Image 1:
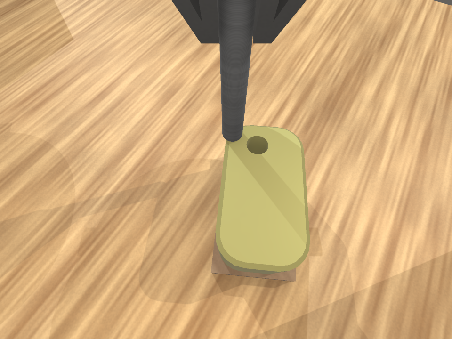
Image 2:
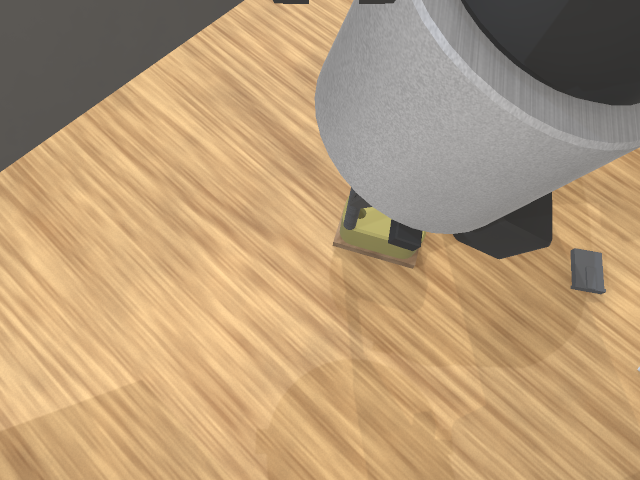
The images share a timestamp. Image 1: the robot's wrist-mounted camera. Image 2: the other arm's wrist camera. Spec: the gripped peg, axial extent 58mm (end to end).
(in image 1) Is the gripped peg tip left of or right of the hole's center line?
Left
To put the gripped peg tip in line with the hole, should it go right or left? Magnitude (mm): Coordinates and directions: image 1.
9.2 mm right
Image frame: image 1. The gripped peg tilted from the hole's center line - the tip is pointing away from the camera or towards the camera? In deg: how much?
0 deg
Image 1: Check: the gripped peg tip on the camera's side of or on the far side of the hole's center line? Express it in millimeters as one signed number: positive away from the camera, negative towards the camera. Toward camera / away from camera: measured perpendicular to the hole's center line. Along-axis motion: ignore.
+3.2
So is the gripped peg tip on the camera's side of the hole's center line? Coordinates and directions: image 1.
No
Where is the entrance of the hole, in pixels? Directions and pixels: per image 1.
(257, 144)
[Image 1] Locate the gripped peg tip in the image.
(232, 133)
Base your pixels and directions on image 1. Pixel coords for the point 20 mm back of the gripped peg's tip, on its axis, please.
(233, 90)
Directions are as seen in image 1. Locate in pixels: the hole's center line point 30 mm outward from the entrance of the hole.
(273, 74)
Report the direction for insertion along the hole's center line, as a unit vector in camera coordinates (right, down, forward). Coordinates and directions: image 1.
[0.00, 0.44, 0.90]
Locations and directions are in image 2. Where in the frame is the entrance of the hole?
(359, 212)
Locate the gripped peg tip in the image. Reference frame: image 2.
(349, 224)
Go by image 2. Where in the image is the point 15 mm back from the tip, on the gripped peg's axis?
(352, 212)
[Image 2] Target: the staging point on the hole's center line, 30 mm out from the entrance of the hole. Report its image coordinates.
(366, 187)
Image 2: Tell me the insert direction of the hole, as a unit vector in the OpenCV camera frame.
[-0.03, 0.38, 0.93]
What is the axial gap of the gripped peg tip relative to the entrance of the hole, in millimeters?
0.6
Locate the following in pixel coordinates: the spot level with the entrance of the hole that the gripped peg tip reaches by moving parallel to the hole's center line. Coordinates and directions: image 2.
(349, 224)
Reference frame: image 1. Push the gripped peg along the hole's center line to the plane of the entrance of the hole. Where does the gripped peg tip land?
(232, 134)
